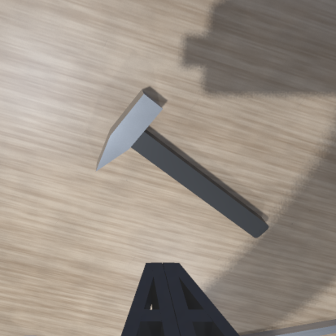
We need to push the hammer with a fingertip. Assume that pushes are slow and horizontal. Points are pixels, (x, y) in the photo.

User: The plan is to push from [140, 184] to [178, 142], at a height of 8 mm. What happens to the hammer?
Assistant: It slides, and turns counterclockwise by about 35° (seen from above).
